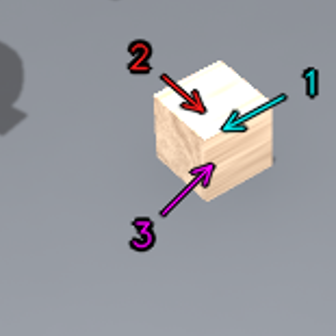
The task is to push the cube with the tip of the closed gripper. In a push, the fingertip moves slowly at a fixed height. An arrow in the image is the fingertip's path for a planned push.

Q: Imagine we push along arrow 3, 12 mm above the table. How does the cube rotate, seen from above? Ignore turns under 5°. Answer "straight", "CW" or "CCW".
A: CCW
